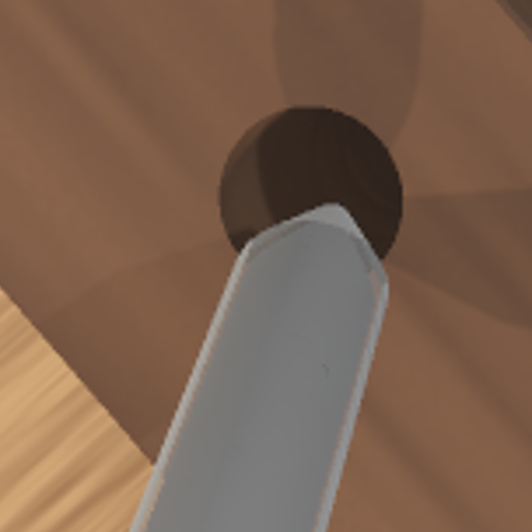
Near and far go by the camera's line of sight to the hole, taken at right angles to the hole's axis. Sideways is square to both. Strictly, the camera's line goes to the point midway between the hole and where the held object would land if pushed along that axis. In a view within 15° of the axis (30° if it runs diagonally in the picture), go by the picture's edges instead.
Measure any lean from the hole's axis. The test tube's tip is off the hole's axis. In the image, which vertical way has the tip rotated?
Up
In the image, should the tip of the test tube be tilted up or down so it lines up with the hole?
down
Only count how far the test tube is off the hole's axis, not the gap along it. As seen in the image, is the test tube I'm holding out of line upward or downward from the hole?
downward
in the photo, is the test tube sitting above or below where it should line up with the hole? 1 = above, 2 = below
2
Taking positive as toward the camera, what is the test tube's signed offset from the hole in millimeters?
+0.7 mm
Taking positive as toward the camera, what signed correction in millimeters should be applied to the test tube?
-0.7 mm
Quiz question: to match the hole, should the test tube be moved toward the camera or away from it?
Away from it
